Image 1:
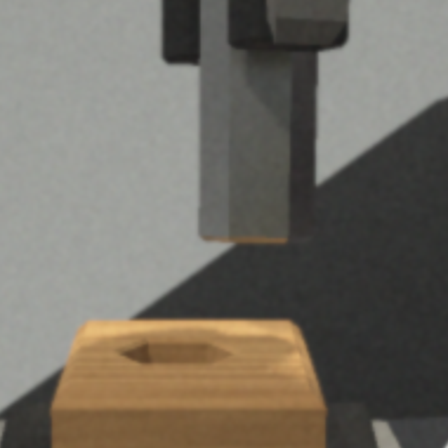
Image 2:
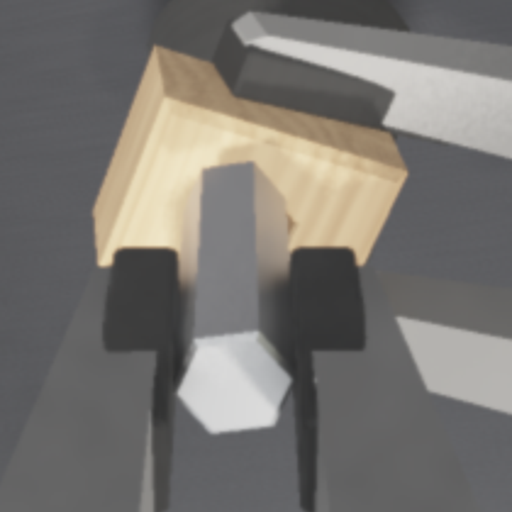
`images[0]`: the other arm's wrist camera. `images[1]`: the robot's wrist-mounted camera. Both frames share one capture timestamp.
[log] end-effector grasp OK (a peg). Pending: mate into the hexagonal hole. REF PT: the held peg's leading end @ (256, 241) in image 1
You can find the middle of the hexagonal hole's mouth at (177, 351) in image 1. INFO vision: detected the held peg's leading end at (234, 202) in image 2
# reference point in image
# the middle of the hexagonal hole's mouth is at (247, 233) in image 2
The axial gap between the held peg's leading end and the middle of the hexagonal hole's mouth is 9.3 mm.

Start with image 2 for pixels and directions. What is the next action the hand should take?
Swing the peg's tail end 6 degrees right and 4 degrees away from the camera, pivoting on its leading end. Shift the peg 1 mm right and 9 mm away from the camera. Then push it straight in.
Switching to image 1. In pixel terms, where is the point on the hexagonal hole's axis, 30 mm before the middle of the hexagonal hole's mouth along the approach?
(176, 15)
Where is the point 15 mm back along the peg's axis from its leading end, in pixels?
(258, 79)
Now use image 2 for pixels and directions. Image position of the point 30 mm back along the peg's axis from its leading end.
(234, 346)
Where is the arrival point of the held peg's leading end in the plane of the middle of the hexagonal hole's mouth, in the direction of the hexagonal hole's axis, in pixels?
(224, 163)
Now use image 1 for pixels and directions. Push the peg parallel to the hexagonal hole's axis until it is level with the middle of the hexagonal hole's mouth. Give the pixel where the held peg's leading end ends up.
(254, 336)
